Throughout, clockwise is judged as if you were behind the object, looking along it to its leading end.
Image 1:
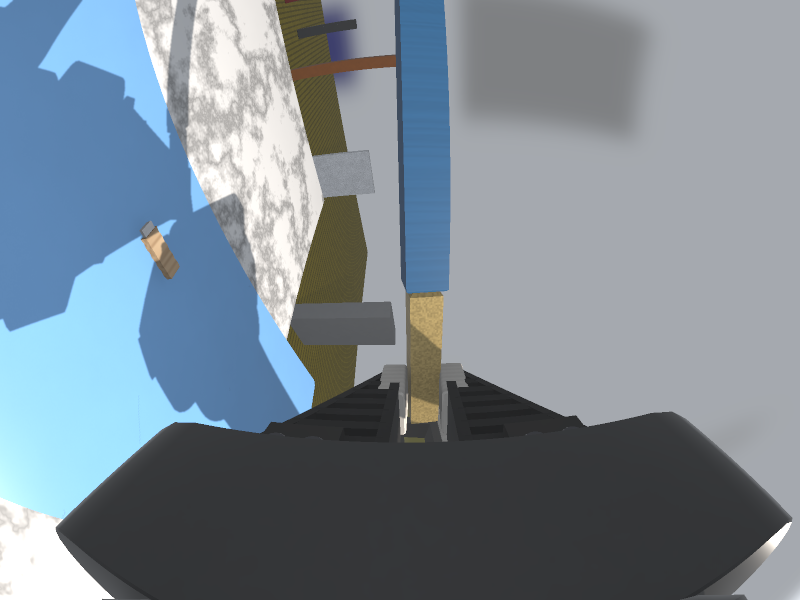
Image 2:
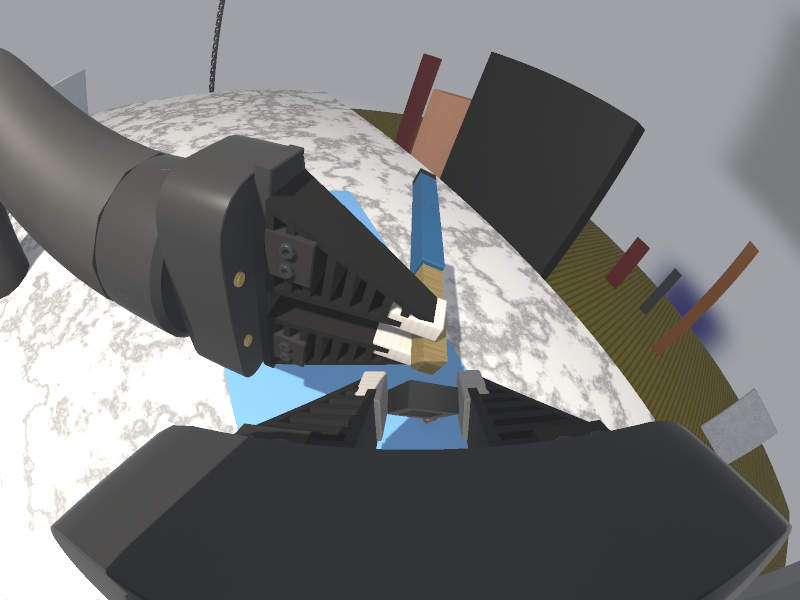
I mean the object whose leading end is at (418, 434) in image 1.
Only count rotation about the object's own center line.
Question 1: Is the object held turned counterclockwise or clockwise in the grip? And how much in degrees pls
clockwise, 28.0°

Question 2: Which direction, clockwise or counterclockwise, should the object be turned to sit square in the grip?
counterclockwise
